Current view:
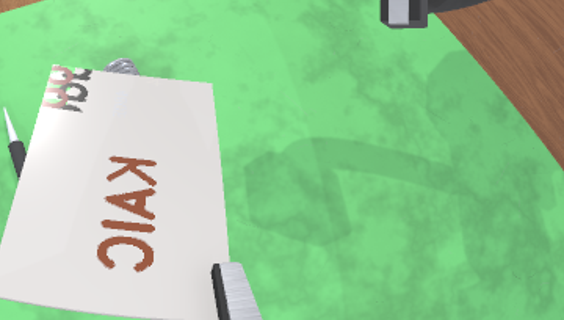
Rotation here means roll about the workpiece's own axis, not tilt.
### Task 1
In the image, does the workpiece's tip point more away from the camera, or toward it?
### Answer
away
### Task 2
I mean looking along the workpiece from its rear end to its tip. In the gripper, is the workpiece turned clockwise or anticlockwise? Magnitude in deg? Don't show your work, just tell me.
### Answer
5° clockwise
